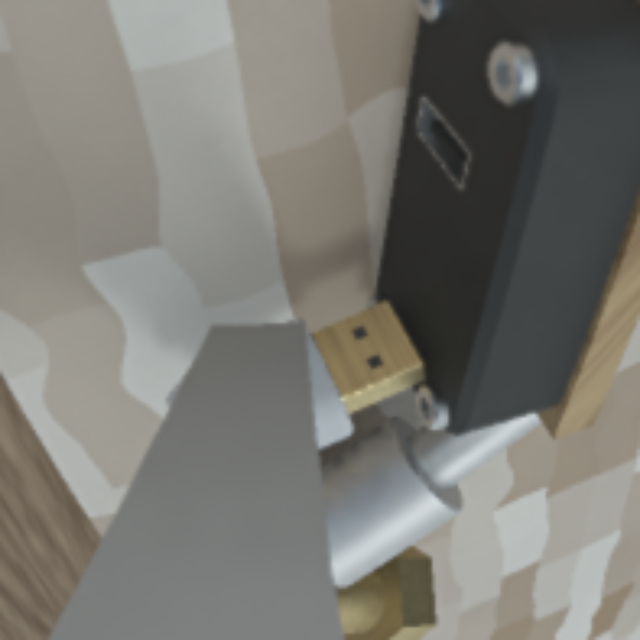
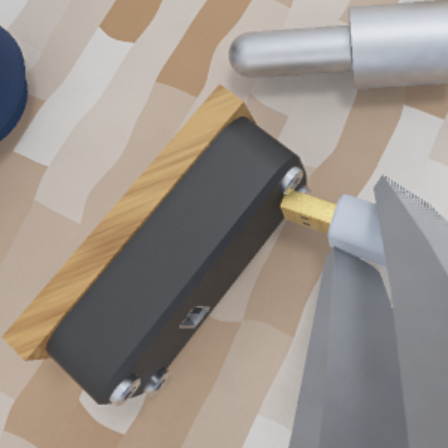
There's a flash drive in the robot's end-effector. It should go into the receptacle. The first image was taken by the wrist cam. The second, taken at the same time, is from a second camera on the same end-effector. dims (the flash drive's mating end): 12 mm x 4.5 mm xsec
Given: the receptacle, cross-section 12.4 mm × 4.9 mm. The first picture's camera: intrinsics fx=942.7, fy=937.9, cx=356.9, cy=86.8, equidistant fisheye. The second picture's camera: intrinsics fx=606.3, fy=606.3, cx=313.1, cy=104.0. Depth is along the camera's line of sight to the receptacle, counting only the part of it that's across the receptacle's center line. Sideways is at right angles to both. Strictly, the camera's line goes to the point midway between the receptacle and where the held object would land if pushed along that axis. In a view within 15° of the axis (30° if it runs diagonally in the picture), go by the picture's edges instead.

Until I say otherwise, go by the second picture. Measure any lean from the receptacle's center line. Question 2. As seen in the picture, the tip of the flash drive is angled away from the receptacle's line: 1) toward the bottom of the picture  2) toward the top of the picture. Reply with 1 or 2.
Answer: 1

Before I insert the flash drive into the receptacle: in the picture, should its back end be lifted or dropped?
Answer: Dropped

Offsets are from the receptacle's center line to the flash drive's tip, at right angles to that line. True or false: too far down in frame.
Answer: False

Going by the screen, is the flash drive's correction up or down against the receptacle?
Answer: The correction is down on the screen.

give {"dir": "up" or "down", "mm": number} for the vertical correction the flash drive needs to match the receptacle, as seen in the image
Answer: {"dir": "down", "mm": 31.3}
